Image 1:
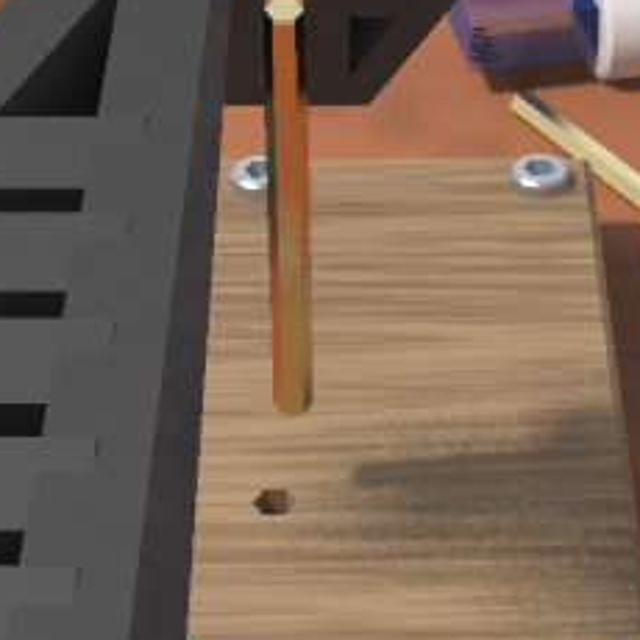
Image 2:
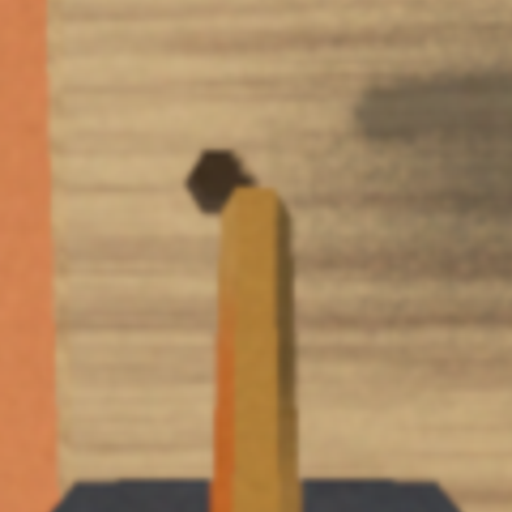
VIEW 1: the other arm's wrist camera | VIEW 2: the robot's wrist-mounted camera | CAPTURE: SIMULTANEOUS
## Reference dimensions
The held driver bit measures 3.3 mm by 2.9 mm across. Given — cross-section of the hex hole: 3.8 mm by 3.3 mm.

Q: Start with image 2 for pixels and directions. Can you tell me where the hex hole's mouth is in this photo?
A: [221, 183]

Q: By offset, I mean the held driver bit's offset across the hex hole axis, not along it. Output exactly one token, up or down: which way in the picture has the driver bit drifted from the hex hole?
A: up

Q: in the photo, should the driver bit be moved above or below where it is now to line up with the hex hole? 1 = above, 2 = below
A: 2

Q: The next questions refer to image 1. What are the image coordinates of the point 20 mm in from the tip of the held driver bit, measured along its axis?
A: [289, 228]

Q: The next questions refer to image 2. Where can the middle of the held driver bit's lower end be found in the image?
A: [256, 214]

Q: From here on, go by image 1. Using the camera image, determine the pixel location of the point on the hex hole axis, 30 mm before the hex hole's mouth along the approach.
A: [265, 206]

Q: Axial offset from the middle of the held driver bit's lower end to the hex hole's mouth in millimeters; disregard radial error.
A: 10 mm

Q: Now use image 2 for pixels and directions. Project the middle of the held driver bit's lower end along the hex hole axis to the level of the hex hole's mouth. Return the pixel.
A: [257, 167]

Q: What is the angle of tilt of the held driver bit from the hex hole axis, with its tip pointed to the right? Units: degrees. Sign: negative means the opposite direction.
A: -0.4

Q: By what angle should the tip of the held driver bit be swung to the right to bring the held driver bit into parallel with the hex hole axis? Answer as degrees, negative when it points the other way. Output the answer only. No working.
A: 0.4

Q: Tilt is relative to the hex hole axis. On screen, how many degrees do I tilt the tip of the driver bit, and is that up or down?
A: 9.1°, down

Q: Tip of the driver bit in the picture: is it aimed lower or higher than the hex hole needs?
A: higher

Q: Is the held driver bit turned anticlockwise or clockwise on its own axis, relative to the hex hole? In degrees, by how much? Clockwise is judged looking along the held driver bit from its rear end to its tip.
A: 0.0°

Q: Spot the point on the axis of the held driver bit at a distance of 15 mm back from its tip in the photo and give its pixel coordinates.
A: [256, 354]

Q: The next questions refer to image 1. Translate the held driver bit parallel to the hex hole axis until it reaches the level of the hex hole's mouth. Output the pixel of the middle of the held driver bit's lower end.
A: [295, 496]

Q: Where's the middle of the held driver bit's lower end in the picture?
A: [293, 404]

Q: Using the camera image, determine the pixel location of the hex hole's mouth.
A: [274, 502]

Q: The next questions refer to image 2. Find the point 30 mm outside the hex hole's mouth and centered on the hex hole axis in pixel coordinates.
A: [207, 354]

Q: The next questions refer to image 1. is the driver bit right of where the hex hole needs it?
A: yes

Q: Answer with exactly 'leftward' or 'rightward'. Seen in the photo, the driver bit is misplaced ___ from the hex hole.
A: rightward
